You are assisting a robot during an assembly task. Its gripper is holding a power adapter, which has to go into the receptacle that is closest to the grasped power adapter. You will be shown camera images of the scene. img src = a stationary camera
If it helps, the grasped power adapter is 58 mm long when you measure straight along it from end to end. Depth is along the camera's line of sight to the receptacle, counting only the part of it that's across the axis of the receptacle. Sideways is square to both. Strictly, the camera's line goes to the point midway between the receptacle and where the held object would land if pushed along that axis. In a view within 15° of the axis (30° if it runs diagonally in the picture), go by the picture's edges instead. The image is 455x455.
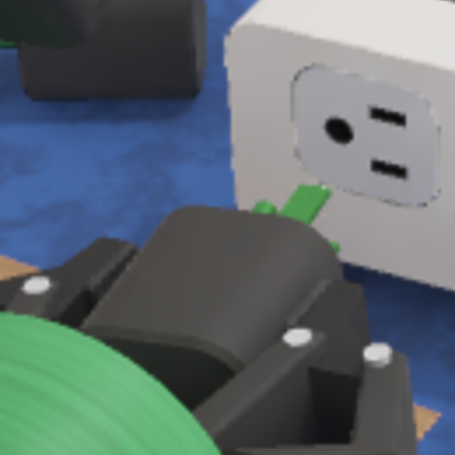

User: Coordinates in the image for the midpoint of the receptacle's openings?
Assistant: [365, 137]
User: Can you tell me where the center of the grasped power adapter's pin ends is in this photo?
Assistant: [296, 212]
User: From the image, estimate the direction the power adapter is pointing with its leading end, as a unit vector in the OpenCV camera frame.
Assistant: [0.28, -0.49, 0.83]
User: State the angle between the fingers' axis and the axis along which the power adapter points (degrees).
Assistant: 5.2
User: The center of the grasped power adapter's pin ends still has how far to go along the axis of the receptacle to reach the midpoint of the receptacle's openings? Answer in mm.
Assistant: 28.4 mm
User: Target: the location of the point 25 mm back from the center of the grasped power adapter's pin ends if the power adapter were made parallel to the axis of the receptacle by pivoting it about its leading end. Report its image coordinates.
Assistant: [231, 288]
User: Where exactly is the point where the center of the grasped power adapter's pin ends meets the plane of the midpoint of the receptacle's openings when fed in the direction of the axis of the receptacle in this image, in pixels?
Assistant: [363, 133]
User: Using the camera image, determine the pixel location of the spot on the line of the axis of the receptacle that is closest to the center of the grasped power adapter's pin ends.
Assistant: [298, 216]
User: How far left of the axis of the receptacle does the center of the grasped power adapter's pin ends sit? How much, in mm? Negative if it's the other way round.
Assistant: 0.8
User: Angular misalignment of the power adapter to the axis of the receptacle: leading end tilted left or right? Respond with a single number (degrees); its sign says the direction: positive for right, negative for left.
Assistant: -3.6
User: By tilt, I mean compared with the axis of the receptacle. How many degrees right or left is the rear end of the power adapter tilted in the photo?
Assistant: 3.6° right.
